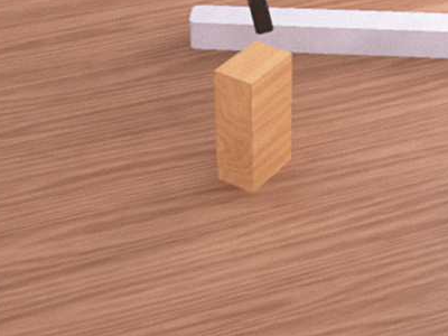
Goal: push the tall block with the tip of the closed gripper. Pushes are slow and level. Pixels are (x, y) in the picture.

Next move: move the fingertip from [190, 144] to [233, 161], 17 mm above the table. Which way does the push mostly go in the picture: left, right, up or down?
right

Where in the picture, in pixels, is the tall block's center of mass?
[254, 116]

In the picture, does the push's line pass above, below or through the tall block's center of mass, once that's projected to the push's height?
Below it

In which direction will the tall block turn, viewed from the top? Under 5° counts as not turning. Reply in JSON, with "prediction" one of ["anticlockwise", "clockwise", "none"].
{"prediction": "anticlockwise"}
